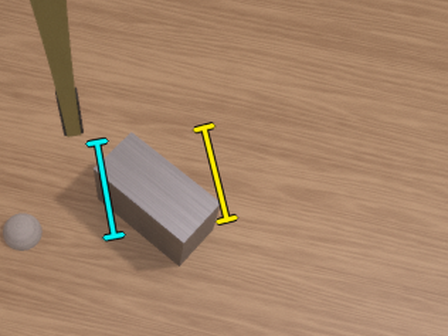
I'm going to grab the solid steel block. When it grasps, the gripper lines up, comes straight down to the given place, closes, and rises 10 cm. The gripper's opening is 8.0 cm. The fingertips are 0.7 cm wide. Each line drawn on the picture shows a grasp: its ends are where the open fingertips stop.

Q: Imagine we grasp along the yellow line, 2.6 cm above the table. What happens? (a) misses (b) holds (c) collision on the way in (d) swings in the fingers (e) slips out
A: a
